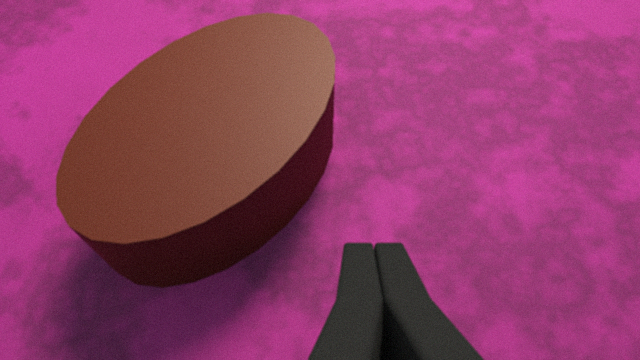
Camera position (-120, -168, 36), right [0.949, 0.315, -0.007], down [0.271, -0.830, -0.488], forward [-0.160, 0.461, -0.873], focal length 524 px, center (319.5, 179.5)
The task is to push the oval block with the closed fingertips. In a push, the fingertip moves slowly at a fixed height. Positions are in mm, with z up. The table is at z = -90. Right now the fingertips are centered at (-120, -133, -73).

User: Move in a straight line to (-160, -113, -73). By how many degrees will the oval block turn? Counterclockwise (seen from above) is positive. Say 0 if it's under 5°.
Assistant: 0

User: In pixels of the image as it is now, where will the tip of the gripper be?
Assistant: (237, 164)

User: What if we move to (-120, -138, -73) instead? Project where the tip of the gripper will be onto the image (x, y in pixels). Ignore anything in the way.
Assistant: (365, 314)

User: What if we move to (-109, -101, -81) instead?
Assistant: (446, 195)
